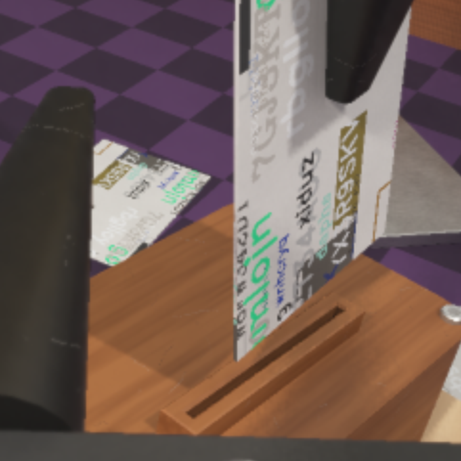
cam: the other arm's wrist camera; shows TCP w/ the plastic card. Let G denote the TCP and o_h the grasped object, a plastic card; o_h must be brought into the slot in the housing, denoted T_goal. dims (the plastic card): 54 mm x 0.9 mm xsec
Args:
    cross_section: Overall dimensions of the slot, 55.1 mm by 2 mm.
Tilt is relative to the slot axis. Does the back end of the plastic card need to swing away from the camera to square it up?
Yes

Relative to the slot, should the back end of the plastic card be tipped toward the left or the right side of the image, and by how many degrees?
Toward the right side, 9 degrees

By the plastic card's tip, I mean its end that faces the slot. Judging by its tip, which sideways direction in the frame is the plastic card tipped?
Right

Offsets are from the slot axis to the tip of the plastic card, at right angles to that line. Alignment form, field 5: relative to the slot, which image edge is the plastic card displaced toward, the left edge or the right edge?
Right edge

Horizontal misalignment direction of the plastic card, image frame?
right

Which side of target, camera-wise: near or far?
Far.

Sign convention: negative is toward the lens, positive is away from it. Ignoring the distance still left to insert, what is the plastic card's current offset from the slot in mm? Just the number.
8.4
